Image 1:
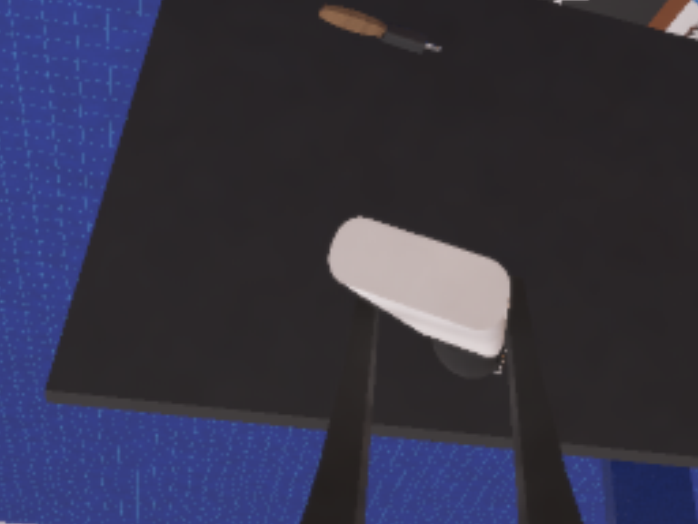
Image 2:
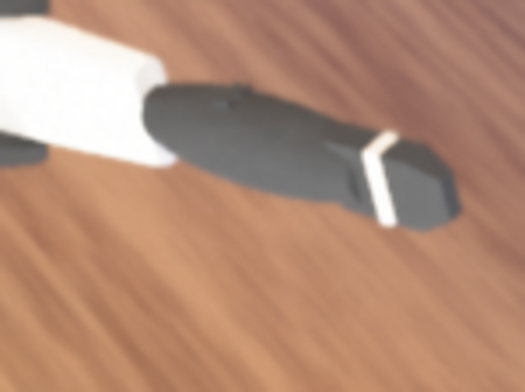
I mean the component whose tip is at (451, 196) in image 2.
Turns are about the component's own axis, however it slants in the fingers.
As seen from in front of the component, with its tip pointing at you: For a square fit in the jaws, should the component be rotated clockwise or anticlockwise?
Clockwise
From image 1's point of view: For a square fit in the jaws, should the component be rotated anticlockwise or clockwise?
Anticlockwise
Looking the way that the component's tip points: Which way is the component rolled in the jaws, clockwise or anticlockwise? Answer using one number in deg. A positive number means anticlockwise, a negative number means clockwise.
-18
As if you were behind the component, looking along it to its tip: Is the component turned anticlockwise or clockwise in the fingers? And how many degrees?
Clockwise, 18 degrees
